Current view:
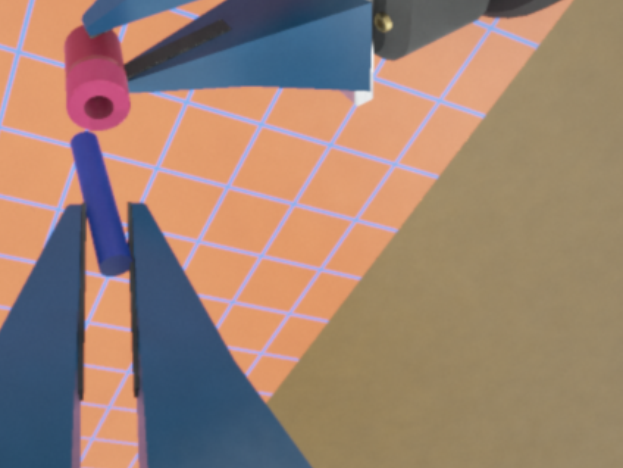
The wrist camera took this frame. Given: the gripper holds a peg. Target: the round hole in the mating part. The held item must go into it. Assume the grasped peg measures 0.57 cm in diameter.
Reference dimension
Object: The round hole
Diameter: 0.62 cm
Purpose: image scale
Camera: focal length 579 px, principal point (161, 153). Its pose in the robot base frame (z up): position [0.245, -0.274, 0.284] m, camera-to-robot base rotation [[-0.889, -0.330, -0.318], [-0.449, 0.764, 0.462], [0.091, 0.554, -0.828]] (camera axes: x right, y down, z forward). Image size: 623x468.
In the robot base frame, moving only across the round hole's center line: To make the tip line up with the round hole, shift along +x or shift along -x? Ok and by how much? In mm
-x, 1.5 mm

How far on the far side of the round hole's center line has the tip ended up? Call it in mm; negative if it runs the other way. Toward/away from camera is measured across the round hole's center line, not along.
+3.8

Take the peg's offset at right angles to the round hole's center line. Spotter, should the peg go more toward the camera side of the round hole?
Yes

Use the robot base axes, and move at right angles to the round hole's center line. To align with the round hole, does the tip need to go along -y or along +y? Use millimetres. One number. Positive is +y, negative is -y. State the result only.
-5.0

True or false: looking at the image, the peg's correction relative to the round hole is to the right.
True

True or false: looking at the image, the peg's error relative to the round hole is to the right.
False

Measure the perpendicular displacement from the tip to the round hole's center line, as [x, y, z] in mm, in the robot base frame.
[-1.5, -5.0, 0.4]

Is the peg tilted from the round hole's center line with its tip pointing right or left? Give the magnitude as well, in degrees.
Left, 7°

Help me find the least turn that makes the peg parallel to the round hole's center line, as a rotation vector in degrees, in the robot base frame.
[-3, 6, -1]
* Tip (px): (84, 142)
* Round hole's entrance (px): (98, 107)
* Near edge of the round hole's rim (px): (98, 95)
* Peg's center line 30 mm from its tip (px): (114, 259)
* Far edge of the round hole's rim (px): (99, 119)
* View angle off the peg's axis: 42°
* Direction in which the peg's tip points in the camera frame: [-0.26, -0.66, 0.70]
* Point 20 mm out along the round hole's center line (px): (106, 175)
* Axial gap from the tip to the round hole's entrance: 6.0 mm
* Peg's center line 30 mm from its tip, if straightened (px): (92, 262)
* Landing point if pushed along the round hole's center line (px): (82, 123)
